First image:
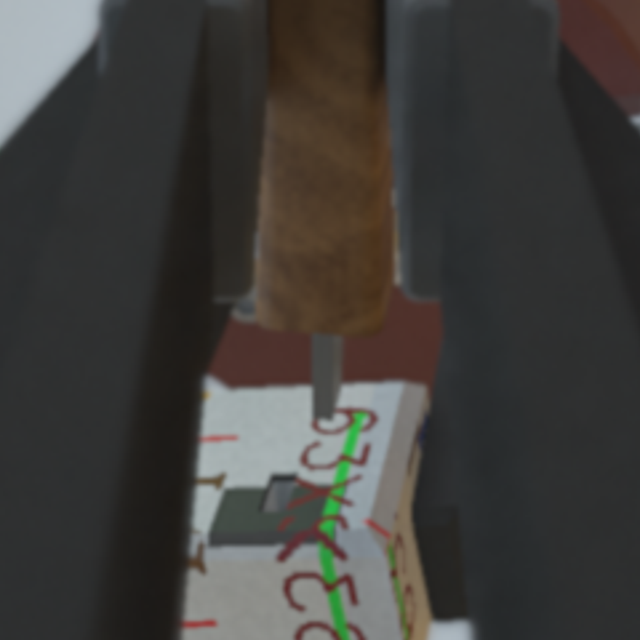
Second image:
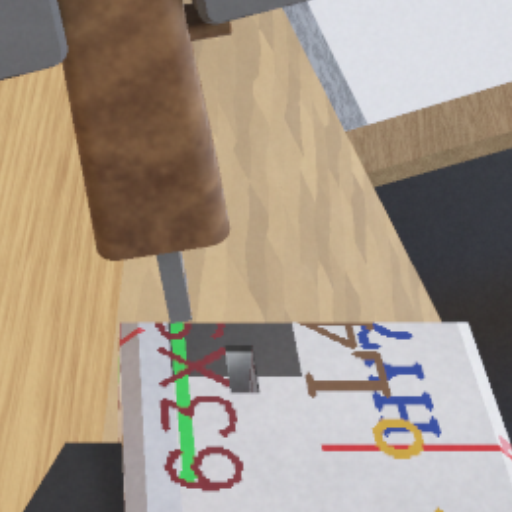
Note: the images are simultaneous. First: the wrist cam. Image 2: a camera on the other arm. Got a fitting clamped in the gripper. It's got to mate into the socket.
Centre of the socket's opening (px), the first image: (278, 492)
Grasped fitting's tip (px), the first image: (326, 404)
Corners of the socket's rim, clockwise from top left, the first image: (270, 473), (298, 472), (285, 511), (257, 512)
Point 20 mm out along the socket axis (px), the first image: (230, 278)
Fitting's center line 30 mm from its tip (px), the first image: (328, 61)
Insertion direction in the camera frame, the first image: [0.18, 0.92, 0.34]
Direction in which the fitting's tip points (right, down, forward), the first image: [0.00, 0.93, 0.38]
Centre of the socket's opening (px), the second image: (241, 368)
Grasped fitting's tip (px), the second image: (178, 302)
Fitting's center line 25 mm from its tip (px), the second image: (125, 37)
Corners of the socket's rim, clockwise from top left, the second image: (224, 344), (252, 344), (259, 393), (230, 393)
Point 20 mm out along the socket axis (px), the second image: (257, 173)
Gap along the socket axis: 8 mm
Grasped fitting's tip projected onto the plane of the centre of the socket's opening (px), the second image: (175, 373)
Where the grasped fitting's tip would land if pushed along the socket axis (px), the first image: (343, 485)

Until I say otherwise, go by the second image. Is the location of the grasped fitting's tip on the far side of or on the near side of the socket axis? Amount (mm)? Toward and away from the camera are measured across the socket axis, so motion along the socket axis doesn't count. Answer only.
Near side, 1 mm

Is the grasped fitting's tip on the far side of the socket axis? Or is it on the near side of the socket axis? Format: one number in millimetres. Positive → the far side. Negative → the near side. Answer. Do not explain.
-1

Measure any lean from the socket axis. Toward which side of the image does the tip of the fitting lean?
Right

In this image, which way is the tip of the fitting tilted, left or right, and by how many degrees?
Right, 10.3 degrees

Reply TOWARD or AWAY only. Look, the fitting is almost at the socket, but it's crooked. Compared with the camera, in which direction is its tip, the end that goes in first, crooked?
AWAY

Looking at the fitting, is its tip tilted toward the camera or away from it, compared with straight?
away

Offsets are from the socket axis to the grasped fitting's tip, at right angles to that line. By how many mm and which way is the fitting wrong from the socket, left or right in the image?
5 mm left

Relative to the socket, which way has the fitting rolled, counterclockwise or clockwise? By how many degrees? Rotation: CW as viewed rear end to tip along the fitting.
Counterclockwise, 1.3°

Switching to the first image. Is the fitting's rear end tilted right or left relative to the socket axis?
Right

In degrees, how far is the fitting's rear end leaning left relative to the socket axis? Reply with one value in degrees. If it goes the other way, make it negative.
-9.9

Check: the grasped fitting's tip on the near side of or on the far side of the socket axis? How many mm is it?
Near side, 1 mm

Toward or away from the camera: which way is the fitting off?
Toward the camera
